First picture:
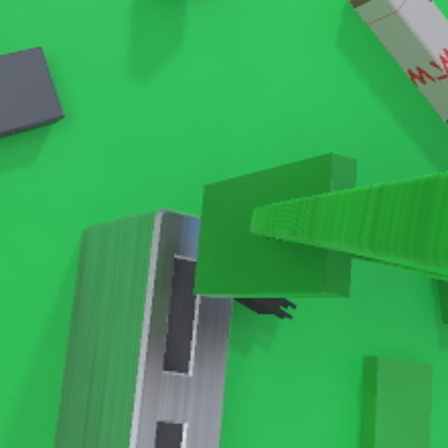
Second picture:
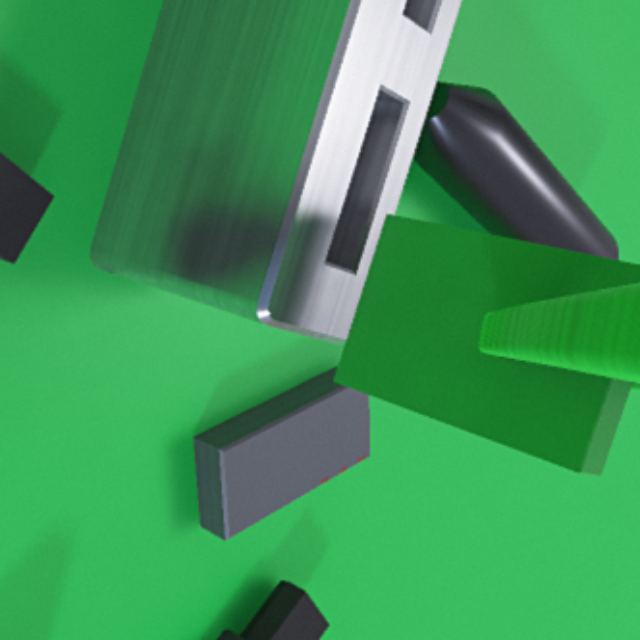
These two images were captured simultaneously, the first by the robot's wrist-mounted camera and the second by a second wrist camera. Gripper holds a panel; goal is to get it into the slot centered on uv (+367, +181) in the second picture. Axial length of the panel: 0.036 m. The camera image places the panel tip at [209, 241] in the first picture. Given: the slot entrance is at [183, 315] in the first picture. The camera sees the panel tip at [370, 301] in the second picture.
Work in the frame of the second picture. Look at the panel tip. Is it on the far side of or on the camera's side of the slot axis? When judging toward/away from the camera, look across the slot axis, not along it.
camera's side
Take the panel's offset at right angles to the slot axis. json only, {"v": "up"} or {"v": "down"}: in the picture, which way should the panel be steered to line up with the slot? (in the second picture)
{"v": "up"}
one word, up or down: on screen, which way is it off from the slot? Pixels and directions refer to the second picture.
down
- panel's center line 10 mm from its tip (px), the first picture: [239, 237]
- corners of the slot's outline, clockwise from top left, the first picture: [176, 257], [201, 262], [190, 374], [164, 370]
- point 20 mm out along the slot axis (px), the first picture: [242, 317]
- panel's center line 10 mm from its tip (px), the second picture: [431, 319]
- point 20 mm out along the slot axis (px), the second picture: [494, 204]
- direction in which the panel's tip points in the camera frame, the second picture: [-0.63, -0.25, 0.74]
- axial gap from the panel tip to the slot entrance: 6.6 mm
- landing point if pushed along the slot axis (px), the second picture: [333, 291]
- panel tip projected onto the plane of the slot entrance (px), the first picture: [191, 243]
